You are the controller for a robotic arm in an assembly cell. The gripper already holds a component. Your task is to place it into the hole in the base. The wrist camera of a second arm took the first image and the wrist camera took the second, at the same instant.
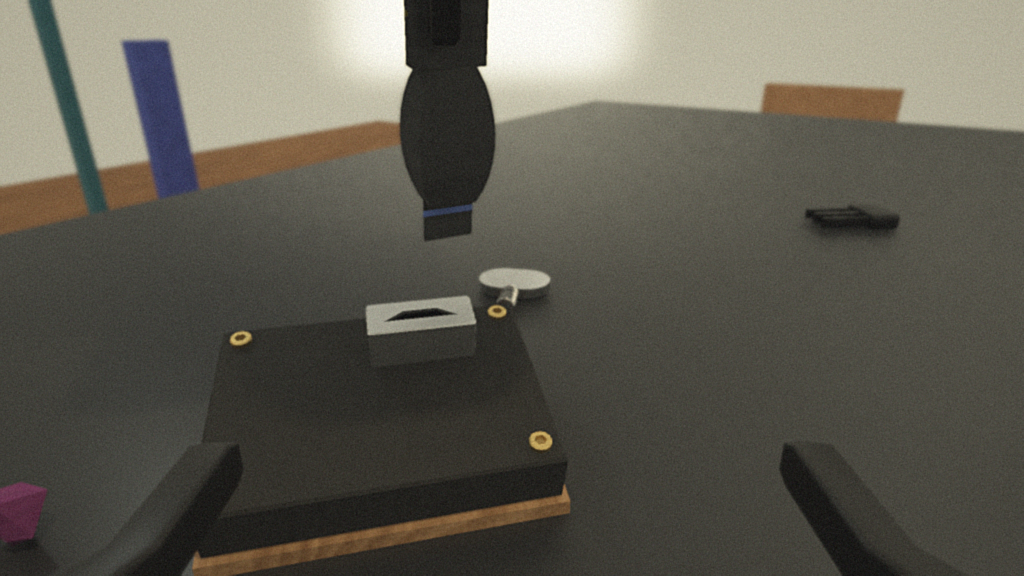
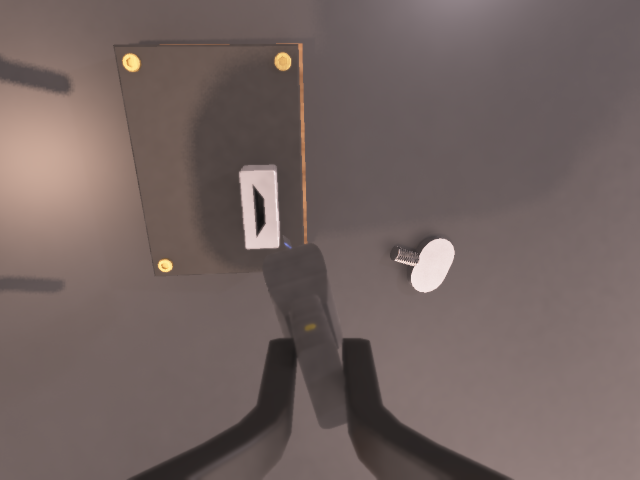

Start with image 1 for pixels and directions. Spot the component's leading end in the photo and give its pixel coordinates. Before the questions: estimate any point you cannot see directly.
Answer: [447, 236]

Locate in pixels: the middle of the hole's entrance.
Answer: [420, 313]

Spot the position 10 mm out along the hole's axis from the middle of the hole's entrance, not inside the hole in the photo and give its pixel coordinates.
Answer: [419, 284]

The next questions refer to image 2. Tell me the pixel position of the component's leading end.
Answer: [290, 252]

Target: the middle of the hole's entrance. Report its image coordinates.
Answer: [259, 211]

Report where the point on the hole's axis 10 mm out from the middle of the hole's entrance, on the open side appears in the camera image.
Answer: [257, 220]

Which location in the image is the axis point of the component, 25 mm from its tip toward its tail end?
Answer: [300, 289]

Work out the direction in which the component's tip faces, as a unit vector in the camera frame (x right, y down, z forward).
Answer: [-0.18, -0.36, 0.91]

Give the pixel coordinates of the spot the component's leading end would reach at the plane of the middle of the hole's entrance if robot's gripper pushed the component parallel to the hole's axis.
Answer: [290, 234]

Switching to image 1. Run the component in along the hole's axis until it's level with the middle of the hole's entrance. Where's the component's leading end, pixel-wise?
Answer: [447, 287]

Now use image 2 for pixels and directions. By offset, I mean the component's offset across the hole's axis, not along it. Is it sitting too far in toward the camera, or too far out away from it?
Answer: Too far out away from it

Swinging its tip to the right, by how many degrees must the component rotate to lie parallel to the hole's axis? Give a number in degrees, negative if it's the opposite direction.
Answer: 6

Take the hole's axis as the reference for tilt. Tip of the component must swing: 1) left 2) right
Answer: 2

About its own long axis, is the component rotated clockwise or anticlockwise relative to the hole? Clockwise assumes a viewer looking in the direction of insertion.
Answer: Anticlockwise

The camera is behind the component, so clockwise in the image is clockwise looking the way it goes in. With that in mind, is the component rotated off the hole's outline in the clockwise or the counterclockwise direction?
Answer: It's rotated off in the counterclockwise direction.

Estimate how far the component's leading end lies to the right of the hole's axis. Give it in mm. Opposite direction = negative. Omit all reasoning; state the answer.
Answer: 11.7
